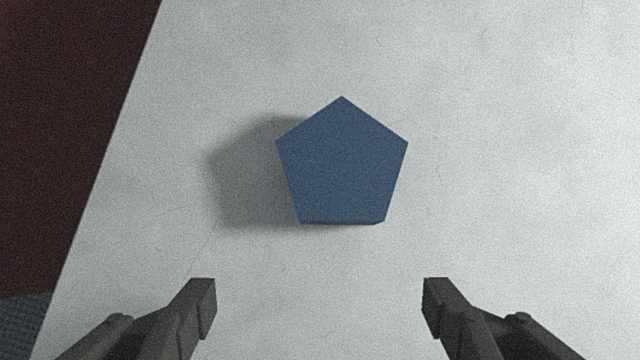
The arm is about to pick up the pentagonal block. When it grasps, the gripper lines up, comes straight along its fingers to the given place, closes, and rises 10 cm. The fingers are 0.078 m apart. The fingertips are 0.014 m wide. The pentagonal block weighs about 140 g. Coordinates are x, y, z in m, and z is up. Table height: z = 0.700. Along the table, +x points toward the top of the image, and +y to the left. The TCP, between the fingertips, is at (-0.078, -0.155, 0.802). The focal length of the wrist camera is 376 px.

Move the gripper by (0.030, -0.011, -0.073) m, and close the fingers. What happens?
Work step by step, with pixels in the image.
Open fingertips: (272, 226) and (405, 225)
Their height above the table: 0.029 m
Way in: clear.
The fingers overlap it by 0.010 m from their tips.
Width at the pads: 0.049 m
Once gripped, the pads press on it about 20° from head-on.
Weight: about 140 g
Center of mass: (339, 170)
The pads can hold that.
Answer: It's held firmly, and lifts cleanly.

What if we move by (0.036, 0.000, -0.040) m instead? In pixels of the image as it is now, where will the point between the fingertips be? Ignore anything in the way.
(319, 208)

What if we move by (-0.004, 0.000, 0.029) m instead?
(319, 321)
